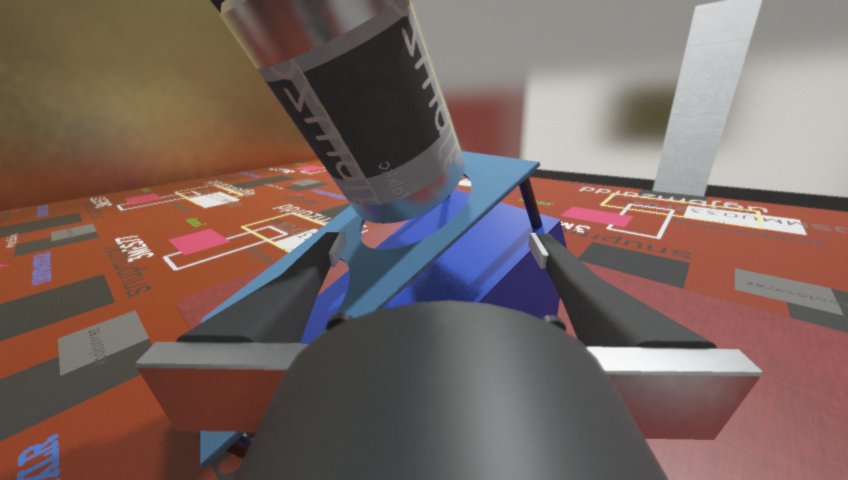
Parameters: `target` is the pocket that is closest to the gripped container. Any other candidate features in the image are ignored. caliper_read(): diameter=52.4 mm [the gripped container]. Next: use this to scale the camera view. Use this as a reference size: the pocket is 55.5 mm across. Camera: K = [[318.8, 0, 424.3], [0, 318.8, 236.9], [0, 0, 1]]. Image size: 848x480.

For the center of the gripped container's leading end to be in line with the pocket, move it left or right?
left

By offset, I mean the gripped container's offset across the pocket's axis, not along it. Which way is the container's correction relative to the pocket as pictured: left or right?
Left

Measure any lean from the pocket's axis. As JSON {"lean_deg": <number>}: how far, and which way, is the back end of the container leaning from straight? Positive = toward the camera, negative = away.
{"lean_deg": 7}

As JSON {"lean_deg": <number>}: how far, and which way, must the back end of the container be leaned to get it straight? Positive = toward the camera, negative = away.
{"lean_deg": -7}

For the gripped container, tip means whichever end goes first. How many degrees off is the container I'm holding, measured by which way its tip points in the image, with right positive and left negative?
-2°

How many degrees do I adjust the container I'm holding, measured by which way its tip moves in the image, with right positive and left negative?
2°

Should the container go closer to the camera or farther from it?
Closer

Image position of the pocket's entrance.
[412, 205]

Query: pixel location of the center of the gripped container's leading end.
[408, 184]

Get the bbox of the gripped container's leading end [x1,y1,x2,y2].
[360, 151, 461, 223]

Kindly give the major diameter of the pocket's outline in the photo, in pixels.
124

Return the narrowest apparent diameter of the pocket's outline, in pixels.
59

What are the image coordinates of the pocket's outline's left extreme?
[359, 235]

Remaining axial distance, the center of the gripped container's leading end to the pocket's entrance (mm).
8.8 mm

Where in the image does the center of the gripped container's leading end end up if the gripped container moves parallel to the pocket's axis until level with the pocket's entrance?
[417, 199]
